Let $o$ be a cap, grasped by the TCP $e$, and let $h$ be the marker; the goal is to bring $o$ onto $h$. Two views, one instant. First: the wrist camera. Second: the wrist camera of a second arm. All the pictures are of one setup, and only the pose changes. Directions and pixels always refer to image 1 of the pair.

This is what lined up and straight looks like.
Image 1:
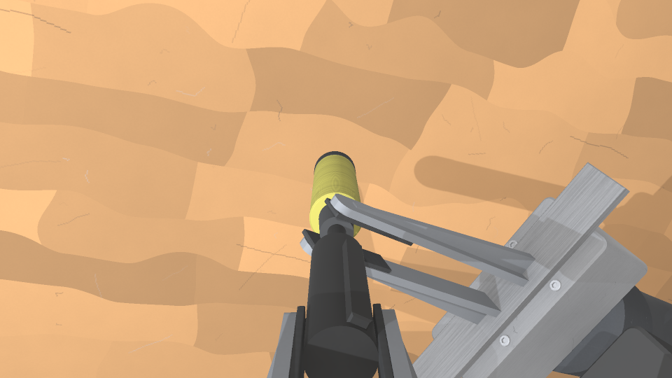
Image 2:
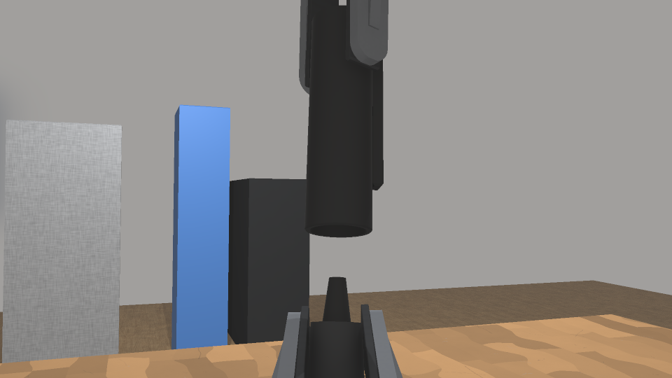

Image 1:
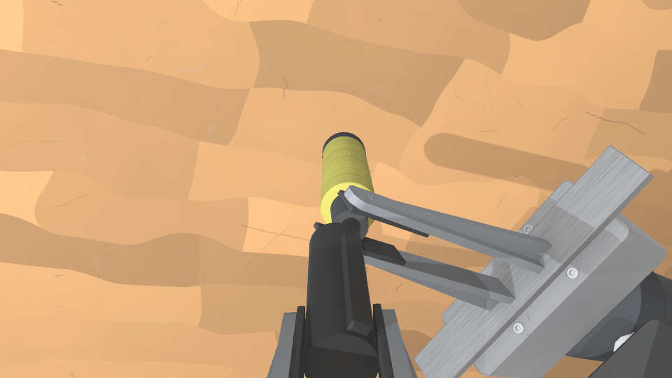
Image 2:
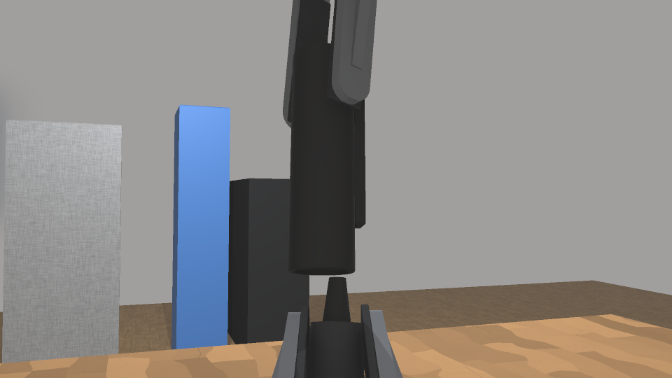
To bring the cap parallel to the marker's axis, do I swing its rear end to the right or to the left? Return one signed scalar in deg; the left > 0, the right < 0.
1
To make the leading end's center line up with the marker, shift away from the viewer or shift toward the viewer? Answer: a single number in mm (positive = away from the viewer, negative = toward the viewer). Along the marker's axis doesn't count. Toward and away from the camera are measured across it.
-1
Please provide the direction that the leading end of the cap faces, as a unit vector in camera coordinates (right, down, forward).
[-0.02, -0.36, 0.93]

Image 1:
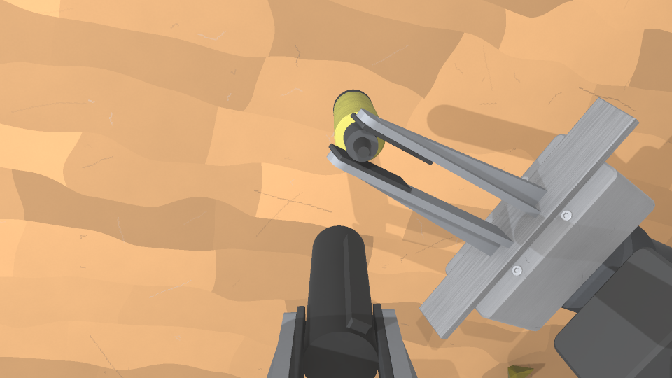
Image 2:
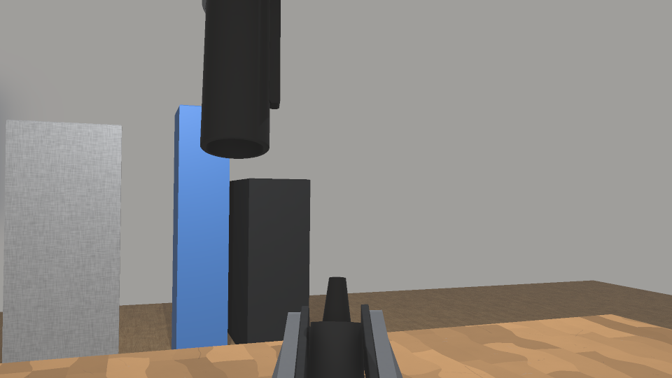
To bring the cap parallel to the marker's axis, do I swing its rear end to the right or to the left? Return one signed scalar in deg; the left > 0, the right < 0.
-1
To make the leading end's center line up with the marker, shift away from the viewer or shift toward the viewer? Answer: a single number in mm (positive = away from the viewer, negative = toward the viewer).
-21
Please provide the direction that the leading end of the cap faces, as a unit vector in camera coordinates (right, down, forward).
[0.00, -0.33, 0.94]

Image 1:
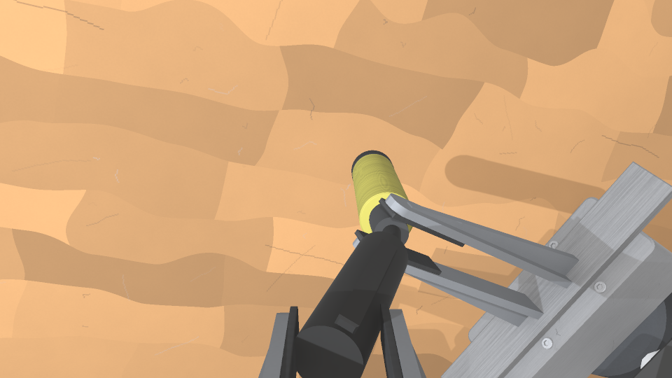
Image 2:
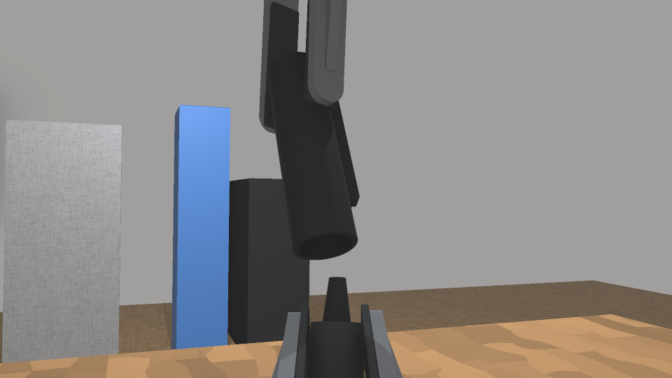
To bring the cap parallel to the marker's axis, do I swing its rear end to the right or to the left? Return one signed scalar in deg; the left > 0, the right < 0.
-17
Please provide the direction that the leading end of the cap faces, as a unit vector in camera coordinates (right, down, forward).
[0.29, -0.28, 0.92]

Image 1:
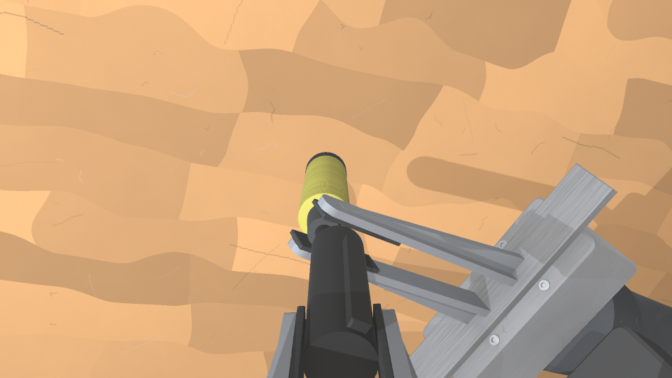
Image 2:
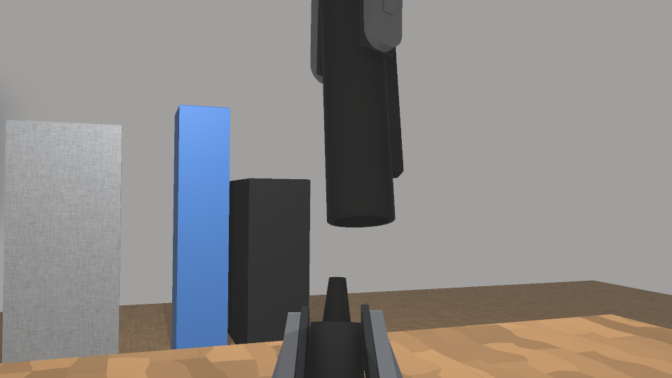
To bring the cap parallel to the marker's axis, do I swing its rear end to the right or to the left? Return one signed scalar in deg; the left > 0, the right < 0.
0
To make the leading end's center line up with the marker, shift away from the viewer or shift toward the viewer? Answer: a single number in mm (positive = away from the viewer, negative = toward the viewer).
3
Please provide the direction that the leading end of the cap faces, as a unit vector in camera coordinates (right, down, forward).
[-0.01, -0.33, 0.94]

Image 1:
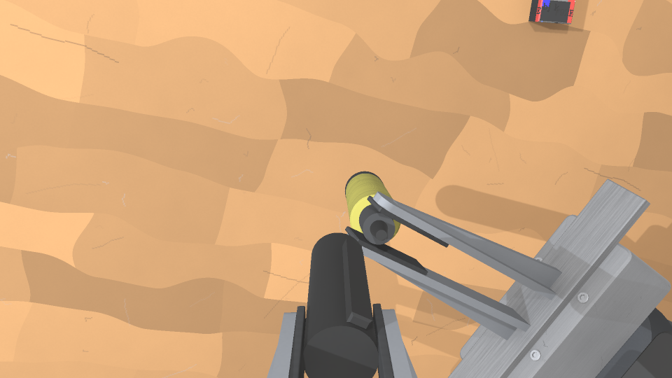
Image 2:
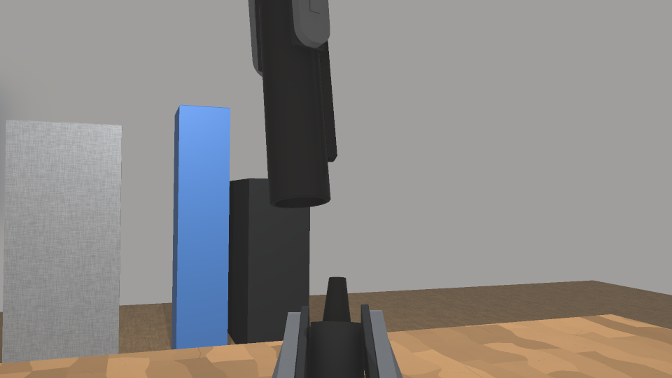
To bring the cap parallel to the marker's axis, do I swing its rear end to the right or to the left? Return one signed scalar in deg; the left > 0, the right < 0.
0
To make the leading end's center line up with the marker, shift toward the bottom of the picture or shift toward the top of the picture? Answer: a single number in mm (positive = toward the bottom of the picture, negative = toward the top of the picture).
-2
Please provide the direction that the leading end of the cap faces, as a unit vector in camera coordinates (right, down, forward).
[-0.01, -0.27, 0.96]
